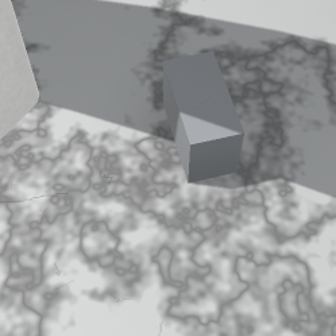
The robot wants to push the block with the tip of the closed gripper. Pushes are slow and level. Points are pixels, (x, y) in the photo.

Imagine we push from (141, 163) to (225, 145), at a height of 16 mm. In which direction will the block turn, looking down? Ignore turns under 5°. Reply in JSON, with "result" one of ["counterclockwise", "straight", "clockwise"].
{"result": "counterclockwise"}
